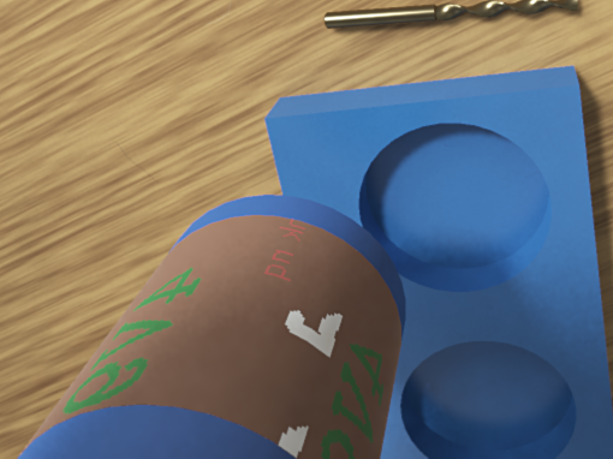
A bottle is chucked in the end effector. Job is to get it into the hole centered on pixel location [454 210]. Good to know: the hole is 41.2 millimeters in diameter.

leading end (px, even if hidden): (288, 293)
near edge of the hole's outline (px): (479, 126)
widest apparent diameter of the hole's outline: 193 px
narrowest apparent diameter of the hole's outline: 167 px
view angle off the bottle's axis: 42 deg
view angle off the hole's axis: 33 deg
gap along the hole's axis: 38 mm
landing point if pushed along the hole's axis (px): (342, 169)

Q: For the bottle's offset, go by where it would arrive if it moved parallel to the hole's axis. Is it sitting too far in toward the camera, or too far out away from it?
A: Too far in toward the camera

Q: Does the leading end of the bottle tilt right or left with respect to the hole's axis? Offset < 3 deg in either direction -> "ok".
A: ok
